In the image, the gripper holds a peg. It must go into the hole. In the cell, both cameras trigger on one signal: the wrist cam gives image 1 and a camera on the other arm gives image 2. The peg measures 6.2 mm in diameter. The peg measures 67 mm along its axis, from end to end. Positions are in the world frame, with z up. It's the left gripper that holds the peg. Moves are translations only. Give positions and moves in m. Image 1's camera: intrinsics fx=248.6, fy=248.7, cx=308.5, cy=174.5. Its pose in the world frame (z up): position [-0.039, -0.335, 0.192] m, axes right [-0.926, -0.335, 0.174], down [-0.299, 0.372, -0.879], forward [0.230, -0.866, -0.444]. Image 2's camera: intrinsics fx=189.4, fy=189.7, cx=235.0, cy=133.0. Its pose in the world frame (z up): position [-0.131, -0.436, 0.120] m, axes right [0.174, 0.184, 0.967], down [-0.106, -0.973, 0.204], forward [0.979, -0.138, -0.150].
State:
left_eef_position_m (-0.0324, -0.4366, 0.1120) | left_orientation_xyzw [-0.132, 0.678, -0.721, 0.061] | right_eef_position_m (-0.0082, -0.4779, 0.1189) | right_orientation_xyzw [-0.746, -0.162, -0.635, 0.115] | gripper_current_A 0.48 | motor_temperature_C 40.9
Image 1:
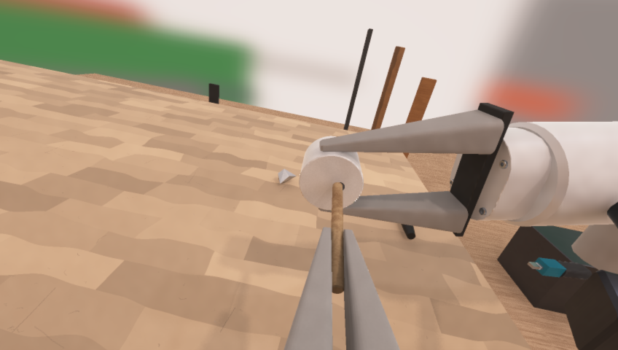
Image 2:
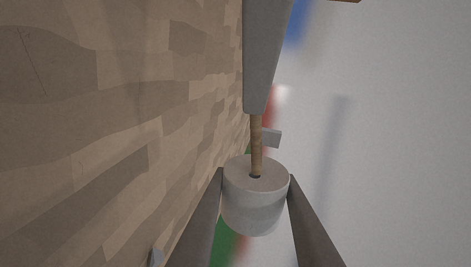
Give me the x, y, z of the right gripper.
(-0.0082, -0.4779, 0.1189)
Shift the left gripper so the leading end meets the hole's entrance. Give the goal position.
(-0.0335, -0.4375, 0.1109)
